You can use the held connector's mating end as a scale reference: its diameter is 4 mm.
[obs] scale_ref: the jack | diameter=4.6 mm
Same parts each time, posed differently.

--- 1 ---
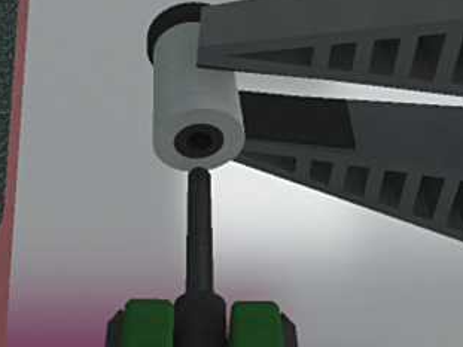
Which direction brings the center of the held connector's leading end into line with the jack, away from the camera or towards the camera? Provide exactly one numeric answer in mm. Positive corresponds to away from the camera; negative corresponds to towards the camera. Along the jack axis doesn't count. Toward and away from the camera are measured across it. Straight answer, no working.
-4.1
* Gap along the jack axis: 2.5 mm

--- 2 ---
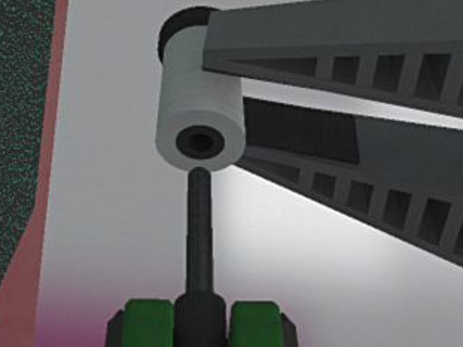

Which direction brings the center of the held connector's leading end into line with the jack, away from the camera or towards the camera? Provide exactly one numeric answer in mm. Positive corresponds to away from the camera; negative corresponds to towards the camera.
-2.0
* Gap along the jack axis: 3.8 mm

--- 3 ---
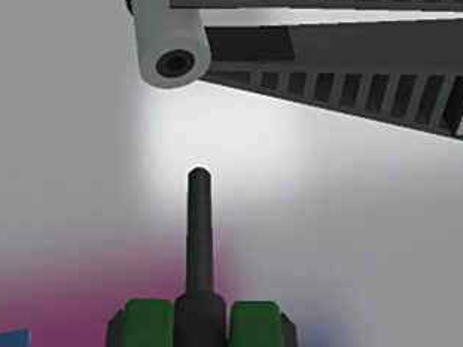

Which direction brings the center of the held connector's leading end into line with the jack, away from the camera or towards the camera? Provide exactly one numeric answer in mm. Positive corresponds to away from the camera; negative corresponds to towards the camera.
5.1
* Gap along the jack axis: 25.9 mm

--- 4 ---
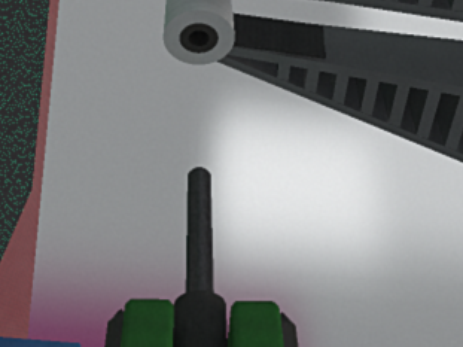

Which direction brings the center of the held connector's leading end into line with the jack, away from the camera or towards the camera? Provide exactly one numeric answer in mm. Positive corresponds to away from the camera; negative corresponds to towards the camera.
0.0
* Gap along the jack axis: 29.1 mm

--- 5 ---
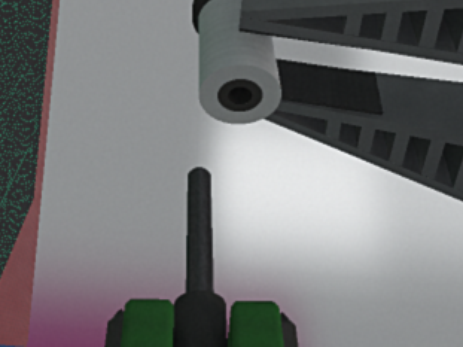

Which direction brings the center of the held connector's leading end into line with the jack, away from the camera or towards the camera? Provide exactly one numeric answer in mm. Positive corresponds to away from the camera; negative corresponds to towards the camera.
-1.7
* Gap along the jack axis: 13.0 mm

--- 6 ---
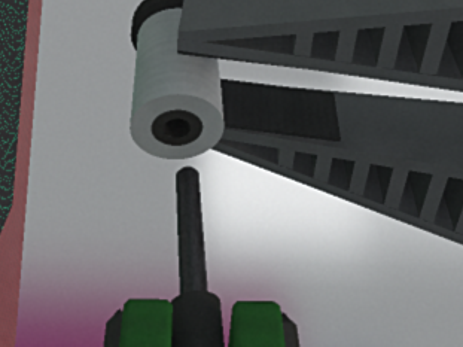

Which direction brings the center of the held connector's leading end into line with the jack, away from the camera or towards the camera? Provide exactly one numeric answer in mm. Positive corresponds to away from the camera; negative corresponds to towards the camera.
-7.4
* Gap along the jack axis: 2.4 mm

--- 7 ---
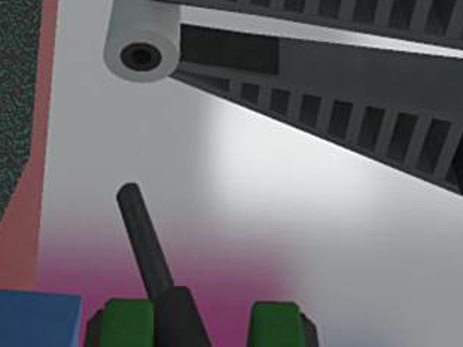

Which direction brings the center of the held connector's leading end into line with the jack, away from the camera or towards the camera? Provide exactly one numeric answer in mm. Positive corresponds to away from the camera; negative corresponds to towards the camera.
-1.7
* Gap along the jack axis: 24.5 mm
